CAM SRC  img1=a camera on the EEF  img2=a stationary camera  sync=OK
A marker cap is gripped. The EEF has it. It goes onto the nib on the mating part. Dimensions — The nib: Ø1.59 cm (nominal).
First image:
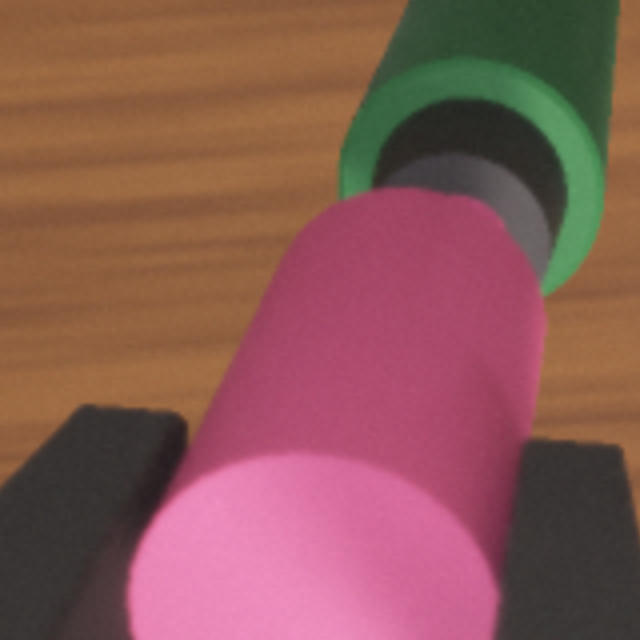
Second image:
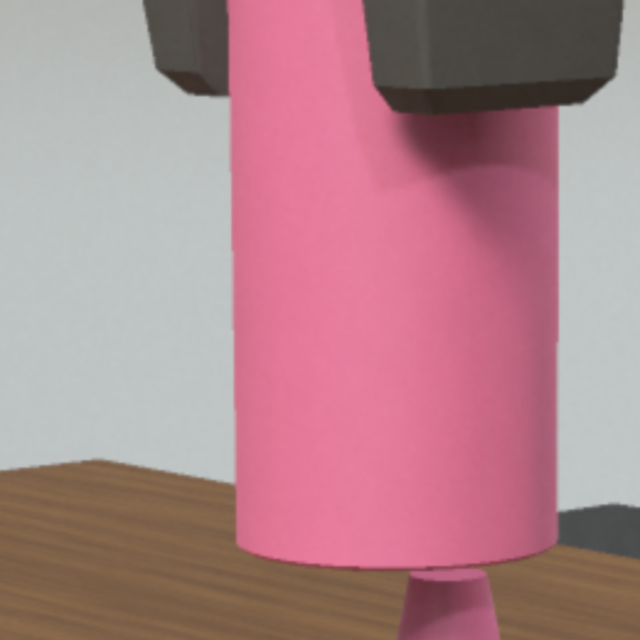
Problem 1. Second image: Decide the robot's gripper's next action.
Shift the marker cap 3.1 mm right and 0.9 mm to the near side. Then slide it straight on.
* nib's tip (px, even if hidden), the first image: (446, 284)
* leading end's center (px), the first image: (409, 317)
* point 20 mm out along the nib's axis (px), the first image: (415, 399)
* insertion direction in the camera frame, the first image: [-0.01, -0.47, 0.88]
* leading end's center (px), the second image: (397, 543)
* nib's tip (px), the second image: (448, 573)
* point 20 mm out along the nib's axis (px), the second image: (447, 249)
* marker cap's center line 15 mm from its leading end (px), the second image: (396, 301)
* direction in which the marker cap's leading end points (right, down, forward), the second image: [-0.02, 0.98, 0.18]
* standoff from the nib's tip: 1.7 mm
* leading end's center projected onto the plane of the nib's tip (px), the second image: (397, 571)
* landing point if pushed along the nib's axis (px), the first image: (412, 308)
